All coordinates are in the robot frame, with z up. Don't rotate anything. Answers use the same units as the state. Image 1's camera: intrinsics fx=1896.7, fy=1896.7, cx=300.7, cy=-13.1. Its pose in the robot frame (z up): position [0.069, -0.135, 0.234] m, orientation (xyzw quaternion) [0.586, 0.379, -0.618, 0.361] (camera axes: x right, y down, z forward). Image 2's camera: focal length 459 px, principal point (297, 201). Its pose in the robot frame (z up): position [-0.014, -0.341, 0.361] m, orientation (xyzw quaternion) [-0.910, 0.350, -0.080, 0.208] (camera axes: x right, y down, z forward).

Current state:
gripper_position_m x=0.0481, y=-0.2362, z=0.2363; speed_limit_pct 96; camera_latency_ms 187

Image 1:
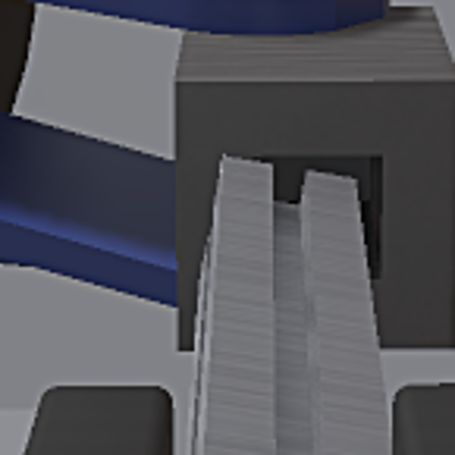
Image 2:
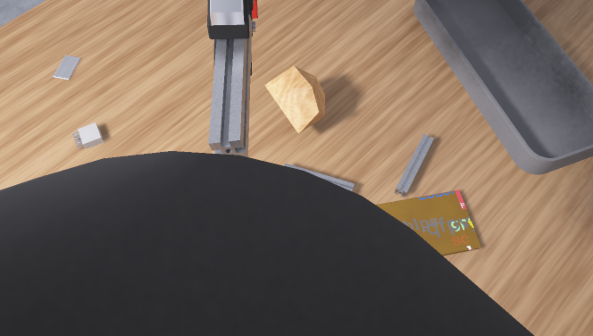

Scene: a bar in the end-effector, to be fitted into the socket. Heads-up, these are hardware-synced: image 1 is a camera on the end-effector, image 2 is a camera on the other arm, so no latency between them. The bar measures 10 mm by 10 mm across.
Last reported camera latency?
187 ms
